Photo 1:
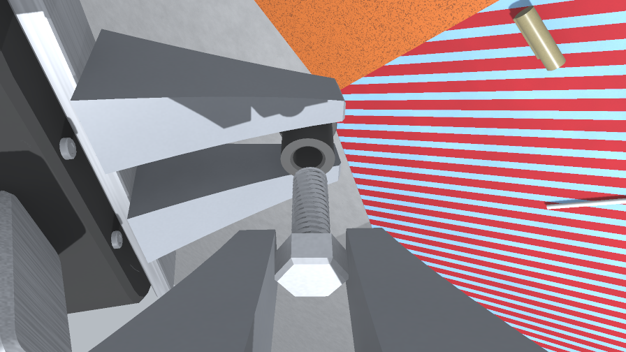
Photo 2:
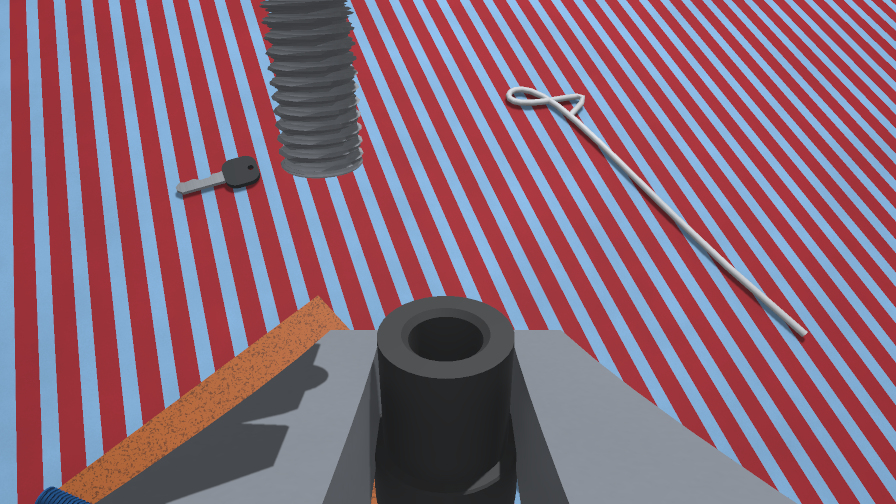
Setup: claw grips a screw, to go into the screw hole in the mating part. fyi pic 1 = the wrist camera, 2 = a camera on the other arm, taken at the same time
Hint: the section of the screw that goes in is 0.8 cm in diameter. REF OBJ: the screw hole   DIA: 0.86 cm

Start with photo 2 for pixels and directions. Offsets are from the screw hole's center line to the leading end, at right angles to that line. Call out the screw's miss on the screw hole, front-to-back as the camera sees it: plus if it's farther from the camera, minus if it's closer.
+2 mm
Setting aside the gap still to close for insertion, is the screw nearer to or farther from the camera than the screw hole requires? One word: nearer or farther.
farther
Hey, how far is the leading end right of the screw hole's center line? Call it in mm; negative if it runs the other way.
-12
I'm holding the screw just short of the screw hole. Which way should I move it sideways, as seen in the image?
Right.
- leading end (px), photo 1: (310, 178)
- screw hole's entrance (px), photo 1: (307, 159)
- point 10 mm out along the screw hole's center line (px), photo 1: (308, 184)
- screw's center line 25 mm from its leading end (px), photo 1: (311, 273)
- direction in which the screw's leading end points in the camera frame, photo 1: [-0.01, -0.69, 0.72]
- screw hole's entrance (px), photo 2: (445, 332)
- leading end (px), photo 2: (323, 164)
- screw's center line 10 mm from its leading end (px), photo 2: (312, 58)
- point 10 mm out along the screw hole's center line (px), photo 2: (445, 254)
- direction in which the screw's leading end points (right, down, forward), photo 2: [0.00, 0.88, 0.47]
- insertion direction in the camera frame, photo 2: [0.00, 0.88, 0.47]
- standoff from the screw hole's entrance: 20 mm
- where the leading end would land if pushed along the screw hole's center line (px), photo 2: (340, 331)
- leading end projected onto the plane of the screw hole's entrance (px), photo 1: (309, 126)
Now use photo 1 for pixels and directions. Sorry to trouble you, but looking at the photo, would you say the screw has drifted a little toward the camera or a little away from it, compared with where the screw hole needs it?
toward
